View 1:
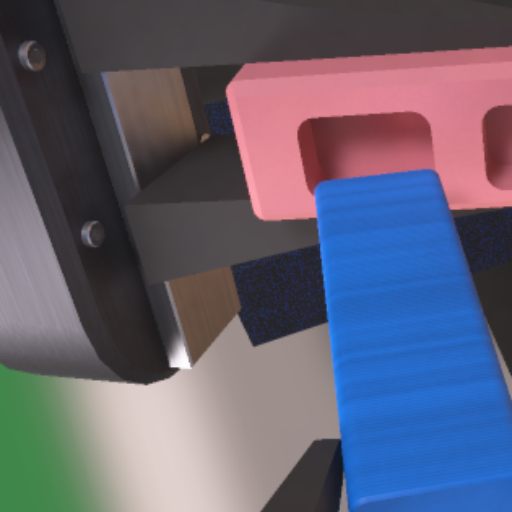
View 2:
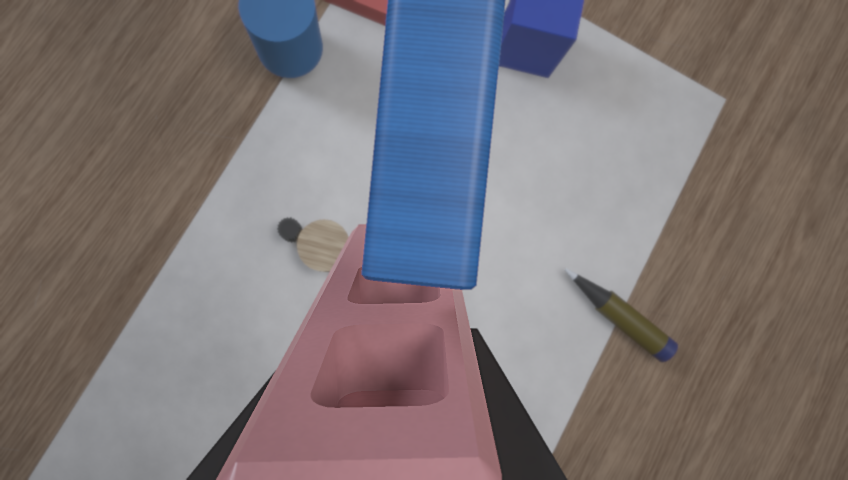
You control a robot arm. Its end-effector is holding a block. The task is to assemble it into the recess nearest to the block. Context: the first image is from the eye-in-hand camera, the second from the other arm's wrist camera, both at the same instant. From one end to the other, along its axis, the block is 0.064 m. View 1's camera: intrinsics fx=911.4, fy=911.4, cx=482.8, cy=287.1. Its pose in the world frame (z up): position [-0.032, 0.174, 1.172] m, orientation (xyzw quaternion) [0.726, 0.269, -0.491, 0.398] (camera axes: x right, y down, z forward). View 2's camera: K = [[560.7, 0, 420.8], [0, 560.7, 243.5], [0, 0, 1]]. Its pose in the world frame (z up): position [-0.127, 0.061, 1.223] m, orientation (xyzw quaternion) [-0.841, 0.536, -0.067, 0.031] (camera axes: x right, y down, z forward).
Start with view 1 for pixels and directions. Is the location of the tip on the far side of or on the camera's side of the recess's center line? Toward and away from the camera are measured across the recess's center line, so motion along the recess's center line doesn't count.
far side
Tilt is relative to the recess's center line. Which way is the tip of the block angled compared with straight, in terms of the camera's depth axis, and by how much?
Toward the camera, 2°
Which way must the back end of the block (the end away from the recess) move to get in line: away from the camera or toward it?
Toward it
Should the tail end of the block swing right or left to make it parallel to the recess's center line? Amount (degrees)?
left, 14°
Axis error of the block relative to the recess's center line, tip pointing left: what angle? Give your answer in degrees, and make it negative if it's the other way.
14
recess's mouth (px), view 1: (367, 157)
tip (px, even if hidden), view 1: (379, 207)
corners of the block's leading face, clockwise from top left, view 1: (315, 182), (436, 168), (439, 230), (325, 244)
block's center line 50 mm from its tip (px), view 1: (427, 432)
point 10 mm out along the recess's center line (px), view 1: (358, 182)
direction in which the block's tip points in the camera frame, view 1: [-0.20, -0.60, 0.78]
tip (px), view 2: (421, 277)
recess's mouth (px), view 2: (384, 358)
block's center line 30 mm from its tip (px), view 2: (446, 31)
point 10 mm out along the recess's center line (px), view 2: (381, 280)
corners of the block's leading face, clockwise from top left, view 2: (362, 279), (383, 267), (466, 276), (473, 291)
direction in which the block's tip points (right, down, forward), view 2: [-0.10, 0.99, 0.03]
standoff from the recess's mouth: 9.4 mm
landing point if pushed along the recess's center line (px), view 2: (423, 348)
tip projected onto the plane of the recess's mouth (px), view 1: (386, 182)
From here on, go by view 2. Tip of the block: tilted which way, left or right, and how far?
8° to the left
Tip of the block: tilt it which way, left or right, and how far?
8° to the right
